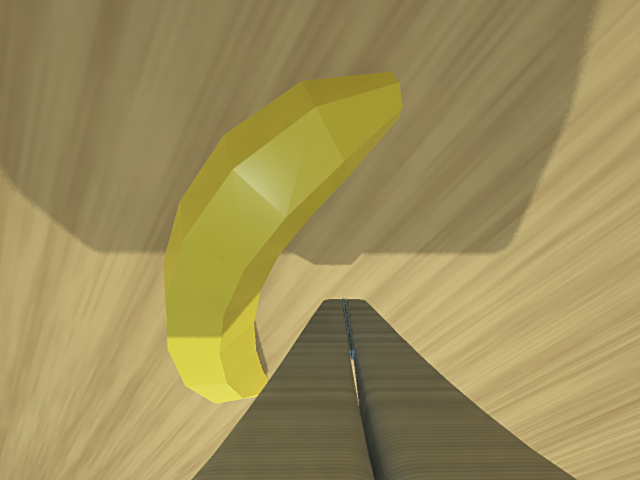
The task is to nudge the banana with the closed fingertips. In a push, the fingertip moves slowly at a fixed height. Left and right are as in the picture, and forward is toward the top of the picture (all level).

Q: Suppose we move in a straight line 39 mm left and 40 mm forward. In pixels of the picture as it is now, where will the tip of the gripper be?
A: (211, 194)

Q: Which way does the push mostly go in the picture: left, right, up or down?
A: left

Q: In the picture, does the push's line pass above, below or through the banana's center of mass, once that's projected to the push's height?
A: Above it

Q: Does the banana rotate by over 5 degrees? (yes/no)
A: yes

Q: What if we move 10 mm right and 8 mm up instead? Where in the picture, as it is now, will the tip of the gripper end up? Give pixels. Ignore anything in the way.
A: (377, 319)

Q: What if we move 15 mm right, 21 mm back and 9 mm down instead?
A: (373, 325)
